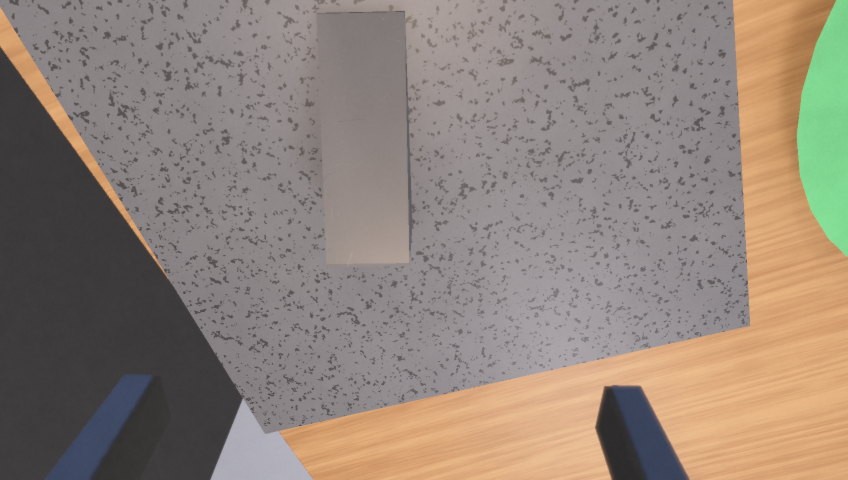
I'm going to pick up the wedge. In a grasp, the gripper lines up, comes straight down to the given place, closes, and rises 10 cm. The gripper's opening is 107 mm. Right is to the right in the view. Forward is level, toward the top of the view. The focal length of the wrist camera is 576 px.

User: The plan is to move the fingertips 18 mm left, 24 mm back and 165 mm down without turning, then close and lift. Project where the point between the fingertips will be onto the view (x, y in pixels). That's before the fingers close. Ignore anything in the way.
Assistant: [373, 204]

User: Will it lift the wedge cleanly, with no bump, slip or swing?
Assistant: Yes.
